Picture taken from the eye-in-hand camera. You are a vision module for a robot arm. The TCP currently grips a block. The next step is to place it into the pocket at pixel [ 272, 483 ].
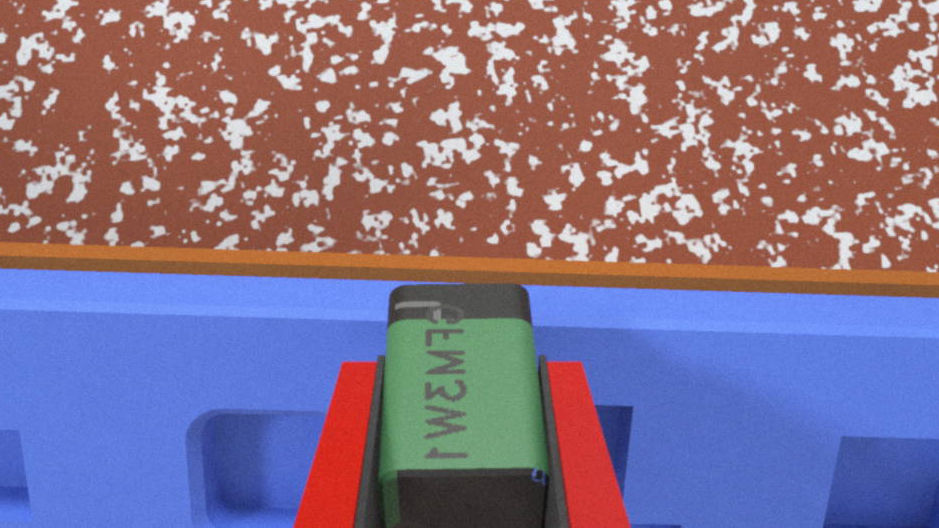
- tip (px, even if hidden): [459, 331]
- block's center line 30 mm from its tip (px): [463, 502]
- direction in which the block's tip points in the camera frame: [-0.02, -0.66, 0.75]
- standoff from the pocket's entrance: 6.5 mm
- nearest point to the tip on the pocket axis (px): [264, 506]
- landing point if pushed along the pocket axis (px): [458, 313]
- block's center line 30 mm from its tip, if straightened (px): [459, 435]
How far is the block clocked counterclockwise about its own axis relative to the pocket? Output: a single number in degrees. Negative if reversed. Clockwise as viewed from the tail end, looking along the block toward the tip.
2
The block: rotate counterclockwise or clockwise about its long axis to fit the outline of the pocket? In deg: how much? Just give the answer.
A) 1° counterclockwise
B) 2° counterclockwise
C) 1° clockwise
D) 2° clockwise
D
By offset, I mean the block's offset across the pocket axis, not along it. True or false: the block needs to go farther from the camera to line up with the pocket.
True
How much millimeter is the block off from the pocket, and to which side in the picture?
24.1 mm to the right
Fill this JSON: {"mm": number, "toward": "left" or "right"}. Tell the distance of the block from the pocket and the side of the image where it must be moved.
{"mm": 24.1, "toward": "left"}
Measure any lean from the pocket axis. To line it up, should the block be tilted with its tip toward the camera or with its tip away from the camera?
Tilt it 20° with its tip away from the camera.
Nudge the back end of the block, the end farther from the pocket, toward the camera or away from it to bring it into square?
Toward the camera
